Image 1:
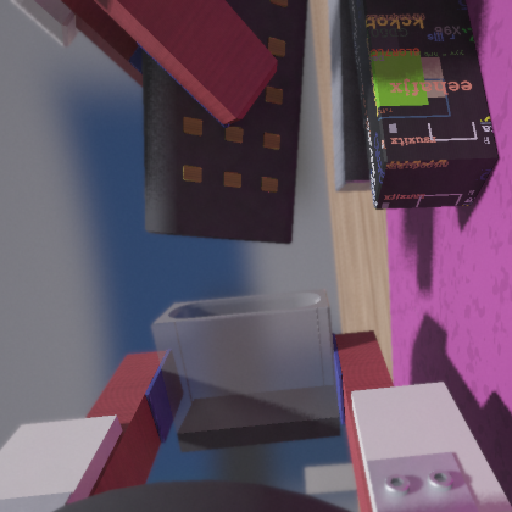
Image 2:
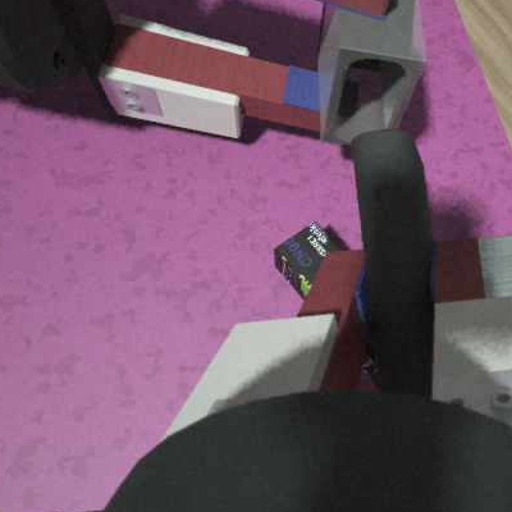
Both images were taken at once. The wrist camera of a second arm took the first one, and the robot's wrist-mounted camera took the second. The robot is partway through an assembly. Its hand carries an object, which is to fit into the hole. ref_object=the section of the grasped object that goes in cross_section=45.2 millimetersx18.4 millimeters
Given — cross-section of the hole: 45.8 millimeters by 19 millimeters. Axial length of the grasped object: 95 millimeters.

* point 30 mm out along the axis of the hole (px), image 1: (230, 207)

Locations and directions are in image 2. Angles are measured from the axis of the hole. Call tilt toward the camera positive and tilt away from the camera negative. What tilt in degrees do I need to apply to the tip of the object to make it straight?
-11°

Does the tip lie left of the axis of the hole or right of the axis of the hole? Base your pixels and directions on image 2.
right

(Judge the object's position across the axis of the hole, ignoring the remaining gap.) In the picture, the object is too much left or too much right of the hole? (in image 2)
Too much right
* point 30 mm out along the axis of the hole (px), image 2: (374, 184)

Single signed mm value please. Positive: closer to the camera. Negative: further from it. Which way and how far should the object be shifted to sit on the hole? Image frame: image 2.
-3.4

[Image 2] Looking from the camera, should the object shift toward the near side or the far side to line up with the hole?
Far side
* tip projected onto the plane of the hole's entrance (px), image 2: (386, 100)

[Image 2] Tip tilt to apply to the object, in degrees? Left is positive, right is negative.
-2°

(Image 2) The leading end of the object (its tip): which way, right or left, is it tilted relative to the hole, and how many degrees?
Left, 2°
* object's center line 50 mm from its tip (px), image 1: (226, 58)
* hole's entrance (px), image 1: (245, 304)
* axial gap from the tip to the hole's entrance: 2.08 cm
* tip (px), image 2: (390, 153)

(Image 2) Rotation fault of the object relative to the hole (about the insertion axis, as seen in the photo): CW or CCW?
CCW

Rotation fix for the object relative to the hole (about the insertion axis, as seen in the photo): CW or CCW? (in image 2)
CW
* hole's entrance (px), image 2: (368, 106)
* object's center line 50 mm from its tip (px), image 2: (409, 304)
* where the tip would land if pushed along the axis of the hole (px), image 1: (232, 302)
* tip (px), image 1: (222, 238)

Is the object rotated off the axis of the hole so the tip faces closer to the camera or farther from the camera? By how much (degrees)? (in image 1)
closer, 3°

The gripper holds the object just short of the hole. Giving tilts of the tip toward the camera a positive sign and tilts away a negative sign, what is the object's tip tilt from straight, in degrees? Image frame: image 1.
+3°
